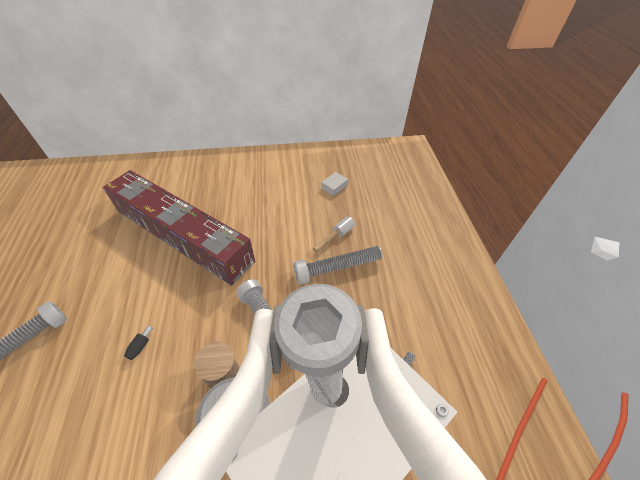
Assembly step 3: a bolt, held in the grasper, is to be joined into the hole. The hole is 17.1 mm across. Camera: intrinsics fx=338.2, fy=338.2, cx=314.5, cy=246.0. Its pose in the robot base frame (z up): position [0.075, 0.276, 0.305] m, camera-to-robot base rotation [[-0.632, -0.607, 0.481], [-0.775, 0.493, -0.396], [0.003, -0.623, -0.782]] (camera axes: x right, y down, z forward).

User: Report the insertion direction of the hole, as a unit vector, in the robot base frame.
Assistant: [0.00, 0.00, -1.00]
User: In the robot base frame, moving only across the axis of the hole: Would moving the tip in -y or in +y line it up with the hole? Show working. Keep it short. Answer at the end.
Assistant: Move right ≈ 3.1 mm, along [-0.75, -0.67, 0.00]
Move away from the camera ≈ 0.3 mm, along [0.67, -0.75, 0.00]
y: 3.1 × -0.67 + 0.3 × -0.75 = -2.3 mm
Answer: -y
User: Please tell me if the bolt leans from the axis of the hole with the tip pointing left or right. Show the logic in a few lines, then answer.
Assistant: Tip at [326, 388]
50 mm back along its center line: [323, 363]
If it were straight, that would be at [330, 351]
The difference has a component of 5.5 px left
At about 2.55 px/mm, that's 5.5 / 2.55 = 2.2 mm
Its top leans asin(2.2 / 50) = 3° that way, so its tip points right
Answer: right
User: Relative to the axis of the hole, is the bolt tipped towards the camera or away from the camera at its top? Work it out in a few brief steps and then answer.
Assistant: If it were straight, the bolt would be seen about 16° from end-on
It's seen about 11° from end-on
Its top leans 16 - 11 = 5° towards the camera, so its tip points away from the camera
Answer: towards
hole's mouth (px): [332, 389]
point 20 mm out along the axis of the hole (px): [334, 377]
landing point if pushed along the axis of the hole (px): [326, 389]
